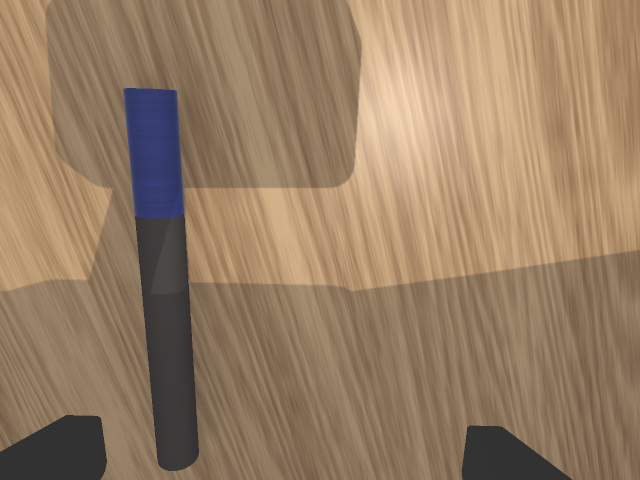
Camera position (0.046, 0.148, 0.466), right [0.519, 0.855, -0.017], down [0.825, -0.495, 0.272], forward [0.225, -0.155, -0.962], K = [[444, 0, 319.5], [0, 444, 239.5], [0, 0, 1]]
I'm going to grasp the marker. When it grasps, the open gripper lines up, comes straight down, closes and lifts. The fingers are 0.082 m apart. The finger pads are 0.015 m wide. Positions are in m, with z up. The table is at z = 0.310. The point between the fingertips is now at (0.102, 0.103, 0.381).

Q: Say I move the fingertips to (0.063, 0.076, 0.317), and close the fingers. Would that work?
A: Yes

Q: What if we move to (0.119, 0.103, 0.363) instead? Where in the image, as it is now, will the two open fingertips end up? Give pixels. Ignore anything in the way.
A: (174, 437) and (472, 445)

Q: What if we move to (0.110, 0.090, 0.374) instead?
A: (98, 463) and (422, 471)
